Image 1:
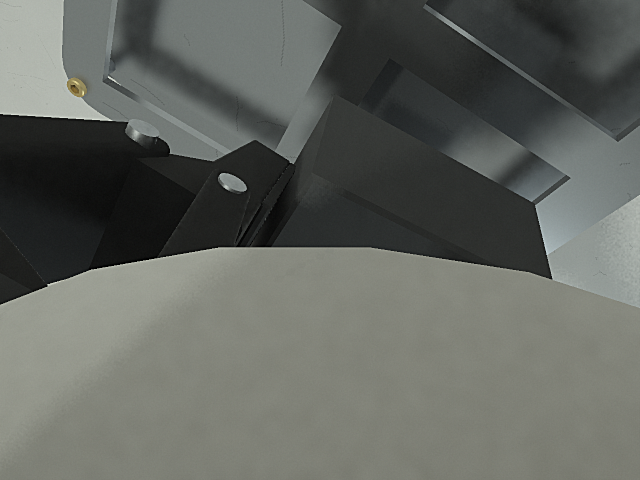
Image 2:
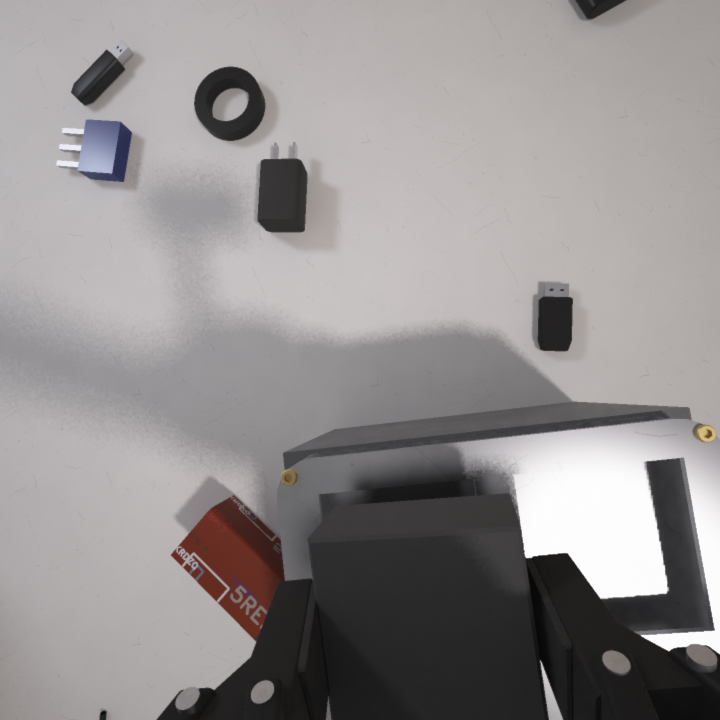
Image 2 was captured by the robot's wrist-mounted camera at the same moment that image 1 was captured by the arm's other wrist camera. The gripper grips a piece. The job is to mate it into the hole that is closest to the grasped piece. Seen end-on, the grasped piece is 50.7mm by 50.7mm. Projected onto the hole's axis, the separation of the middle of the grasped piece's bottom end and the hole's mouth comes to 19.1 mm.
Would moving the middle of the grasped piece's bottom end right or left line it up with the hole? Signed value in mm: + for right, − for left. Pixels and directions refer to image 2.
-8.0
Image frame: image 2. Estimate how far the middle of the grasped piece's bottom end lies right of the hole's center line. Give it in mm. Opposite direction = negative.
8.0
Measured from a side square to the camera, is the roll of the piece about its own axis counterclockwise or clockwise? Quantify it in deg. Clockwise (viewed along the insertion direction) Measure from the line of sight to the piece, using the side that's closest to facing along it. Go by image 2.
counterclockwise, 15.7 degrees
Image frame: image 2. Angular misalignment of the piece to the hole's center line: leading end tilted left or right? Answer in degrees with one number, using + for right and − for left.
6.2
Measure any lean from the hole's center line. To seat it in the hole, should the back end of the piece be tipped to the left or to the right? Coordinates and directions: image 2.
right
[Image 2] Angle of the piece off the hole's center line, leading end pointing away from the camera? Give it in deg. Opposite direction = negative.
-4.0
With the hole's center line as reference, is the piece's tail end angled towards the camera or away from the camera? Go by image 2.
away
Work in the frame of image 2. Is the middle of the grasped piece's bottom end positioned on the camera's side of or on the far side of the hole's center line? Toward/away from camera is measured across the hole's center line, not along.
camera's side
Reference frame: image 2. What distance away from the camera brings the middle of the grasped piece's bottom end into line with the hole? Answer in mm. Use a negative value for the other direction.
1.8
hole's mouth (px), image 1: (418, 188)
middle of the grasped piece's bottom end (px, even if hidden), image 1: (377, 221)
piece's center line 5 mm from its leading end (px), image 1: (375, 235)
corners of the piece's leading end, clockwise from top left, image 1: (336, 97), (527, 201), (405, 305), (254, 237)
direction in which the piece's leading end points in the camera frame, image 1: [0.16, -0.70, 0.69]
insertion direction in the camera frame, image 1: [0.29, -0.68, 0.67]
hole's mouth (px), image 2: (405, 567)
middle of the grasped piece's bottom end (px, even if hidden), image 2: (431, 586)
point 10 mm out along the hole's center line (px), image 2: (404, 579)
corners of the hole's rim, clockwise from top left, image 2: (318, 494), (474, 478), (497, 644), (336, 655)
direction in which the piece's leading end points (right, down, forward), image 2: [0.22, 0.00, 0.98]
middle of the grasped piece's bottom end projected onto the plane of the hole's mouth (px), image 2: (429, 562)
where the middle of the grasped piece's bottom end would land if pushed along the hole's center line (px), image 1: (391, 175)
